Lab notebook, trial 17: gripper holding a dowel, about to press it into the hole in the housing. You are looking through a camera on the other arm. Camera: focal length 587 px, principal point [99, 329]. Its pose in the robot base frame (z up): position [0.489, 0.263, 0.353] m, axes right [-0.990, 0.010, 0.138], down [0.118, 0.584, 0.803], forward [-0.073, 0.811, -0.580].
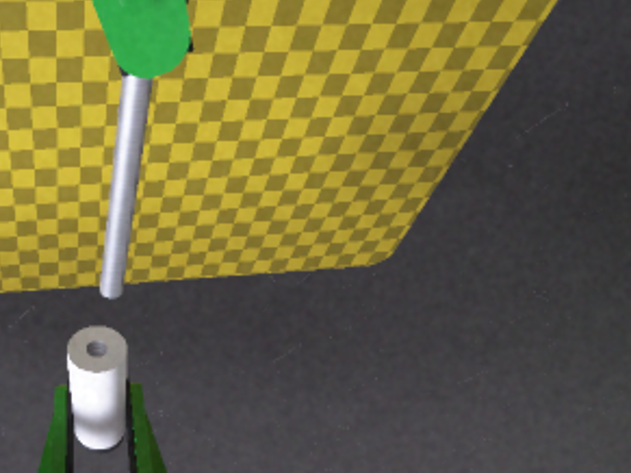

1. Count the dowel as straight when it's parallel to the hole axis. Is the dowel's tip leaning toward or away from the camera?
It's leaning toward the camera.

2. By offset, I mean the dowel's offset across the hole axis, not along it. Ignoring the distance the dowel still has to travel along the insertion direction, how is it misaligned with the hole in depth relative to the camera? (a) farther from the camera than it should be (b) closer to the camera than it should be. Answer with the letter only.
b

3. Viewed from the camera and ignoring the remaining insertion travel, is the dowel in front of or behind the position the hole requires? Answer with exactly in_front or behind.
in_front

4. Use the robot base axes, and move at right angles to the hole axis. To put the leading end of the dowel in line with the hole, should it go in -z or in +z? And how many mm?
-z, 1.3 mm

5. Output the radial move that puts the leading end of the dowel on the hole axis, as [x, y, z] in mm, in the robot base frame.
[3.0, 0.1, -1.3]

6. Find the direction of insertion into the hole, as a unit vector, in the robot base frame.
[0.00, 1.00, 0.09]
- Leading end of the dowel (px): [111, 290]
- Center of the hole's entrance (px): [97, 348]
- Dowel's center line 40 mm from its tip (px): [136, 84]
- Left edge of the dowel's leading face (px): [99, 289]
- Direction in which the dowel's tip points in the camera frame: [-0.08, 0.68, 0.73]
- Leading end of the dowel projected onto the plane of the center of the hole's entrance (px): [111, 351]
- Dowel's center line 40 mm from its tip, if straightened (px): [110, 90]
